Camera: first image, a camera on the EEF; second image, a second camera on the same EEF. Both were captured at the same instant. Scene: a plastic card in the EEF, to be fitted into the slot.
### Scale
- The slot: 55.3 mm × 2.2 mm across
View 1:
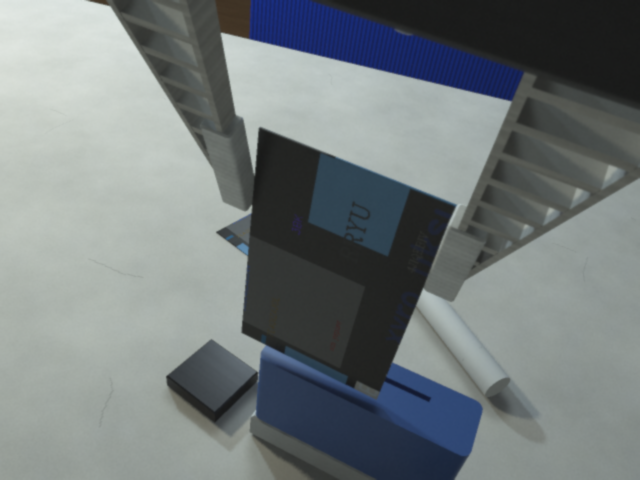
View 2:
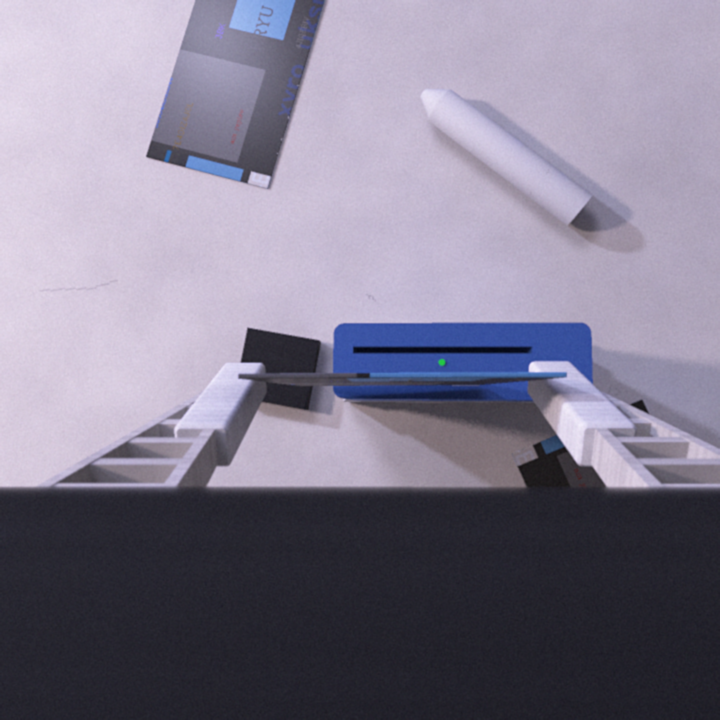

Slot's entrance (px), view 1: (358, 366)
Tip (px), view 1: (307, 364)
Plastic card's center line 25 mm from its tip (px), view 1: (317, 320)
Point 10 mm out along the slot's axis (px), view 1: (363, 349)
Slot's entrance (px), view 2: (441, 349)
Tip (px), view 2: (389, 384)
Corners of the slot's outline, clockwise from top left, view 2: (353, 346), (531, 346), (531, 353), (353, 353)
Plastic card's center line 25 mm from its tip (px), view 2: (391, 382)
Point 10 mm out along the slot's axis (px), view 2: (444, 346)
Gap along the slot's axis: 2.6 mm
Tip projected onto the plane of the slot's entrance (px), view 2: (390, 384)
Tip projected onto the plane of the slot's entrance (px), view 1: (306, 369)
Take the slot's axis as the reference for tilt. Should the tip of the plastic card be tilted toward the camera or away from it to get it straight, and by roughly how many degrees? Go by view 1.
Toward the camera, 2°
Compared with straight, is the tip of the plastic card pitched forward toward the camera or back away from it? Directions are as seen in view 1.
The tip is pitched back away from the camera.
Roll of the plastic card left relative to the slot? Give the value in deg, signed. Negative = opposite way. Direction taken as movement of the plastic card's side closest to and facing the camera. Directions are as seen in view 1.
-1
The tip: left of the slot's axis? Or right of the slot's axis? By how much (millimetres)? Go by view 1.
18.2 mm left
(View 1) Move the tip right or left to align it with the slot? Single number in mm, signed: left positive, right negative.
-18.2
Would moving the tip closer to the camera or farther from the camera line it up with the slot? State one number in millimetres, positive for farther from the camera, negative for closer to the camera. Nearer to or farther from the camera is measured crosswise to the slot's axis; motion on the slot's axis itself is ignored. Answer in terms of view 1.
6.6
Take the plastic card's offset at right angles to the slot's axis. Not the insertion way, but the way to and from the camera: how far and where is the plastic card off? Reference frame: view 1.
6.6 mm too close to the camera
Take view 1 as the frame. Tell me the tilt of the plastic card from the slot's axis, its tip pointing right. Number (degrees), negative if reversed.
-2
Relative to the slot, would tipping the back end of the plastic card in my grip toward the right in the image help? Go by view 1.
No
